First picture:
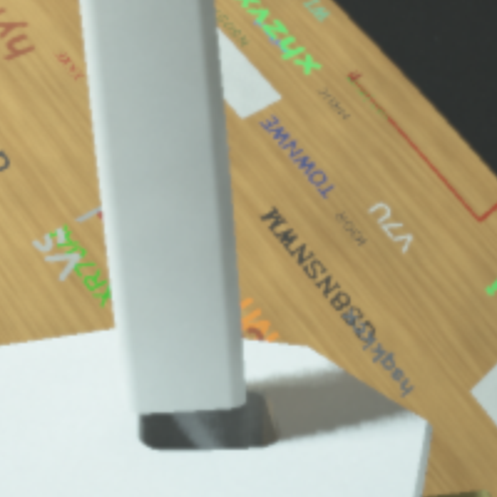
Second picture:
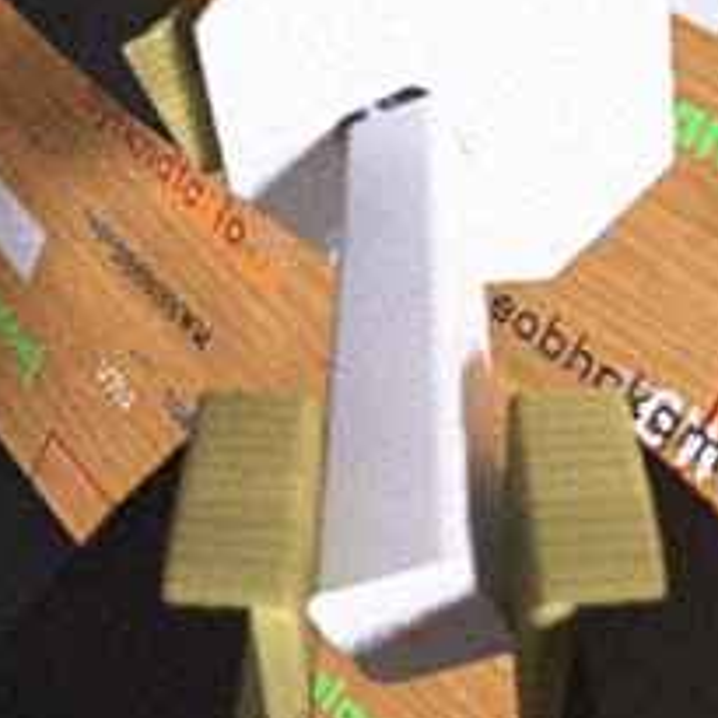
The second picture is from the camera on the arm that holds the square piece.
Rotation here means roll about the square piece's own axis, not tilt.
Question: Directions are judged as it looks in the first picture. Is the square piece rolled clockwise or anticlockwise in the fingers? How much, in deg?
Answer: 24° anticlockwise
